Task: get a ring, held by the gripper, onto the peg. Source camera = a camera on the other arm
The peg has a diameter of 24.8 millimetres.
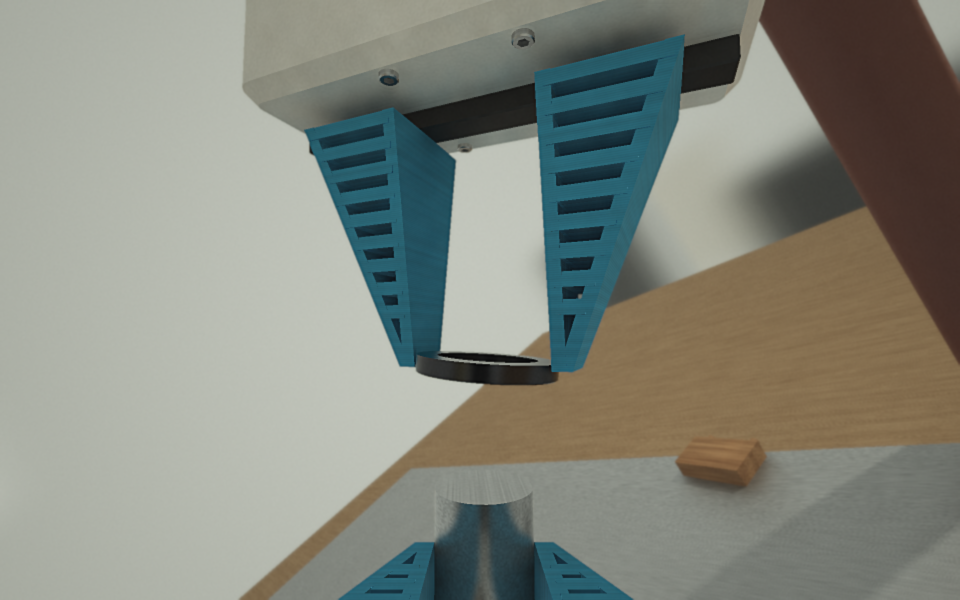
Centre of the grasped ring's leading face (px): [486, 374]
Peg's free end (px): [483, 485]
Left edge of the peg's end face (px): [434, 485]
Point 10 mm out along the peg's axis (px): [483, 444]
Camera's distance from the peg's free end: 11.8 cm
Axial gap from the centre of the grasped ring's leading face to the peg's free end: 27.6 mm
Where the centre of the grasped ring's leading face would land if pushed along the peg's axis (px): [487, 484]
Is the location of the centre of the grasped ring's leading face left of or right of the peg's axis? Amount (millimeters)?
Right, 0.8 mm
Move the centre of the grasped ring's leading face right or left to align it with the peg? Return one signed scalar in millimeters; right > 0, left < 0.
-0.8
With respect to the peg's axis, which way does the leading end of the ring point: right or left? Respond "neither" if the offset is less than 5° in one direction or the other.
neither
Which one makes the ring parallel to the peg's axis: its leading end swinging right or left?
Right
